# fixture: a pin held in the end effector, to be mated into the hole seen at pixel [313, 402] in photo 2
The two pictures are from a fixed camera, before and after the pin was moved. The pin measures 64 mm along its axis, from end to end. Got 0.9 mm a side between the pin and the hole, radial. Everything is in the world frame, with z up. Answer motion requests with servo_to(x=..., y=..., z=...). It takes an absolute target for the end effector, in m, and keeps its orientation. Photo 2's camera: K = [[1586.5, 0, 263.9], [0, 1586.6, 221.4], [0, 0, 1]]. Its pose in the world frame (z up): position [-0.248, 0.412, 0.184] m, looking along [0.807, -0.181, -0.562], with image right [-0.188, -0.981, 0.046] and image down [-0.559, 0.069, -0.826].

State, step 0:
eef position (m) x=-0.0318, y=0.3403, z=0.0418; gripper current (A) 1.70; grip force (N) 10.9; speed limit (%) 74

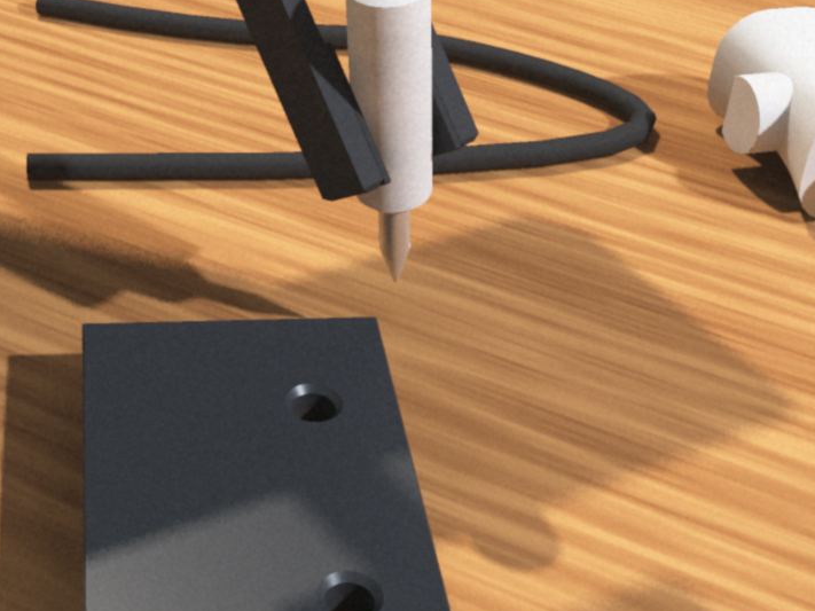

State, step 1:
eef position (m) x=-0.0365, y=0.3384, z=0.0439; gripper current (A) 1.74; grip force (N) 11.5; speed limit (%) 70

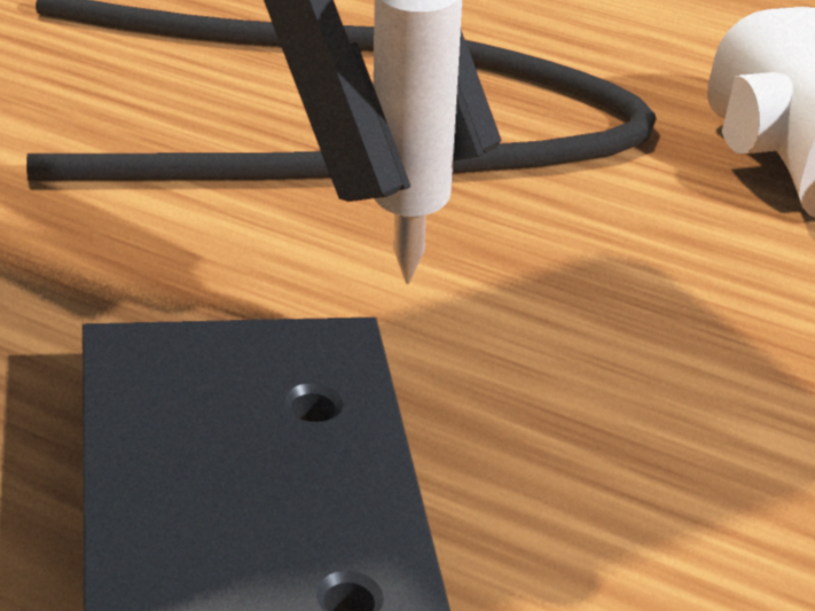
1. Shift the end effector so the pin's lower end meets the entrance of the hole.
servo_to(x=-0.0615, y=0.3607, z=0.0399)
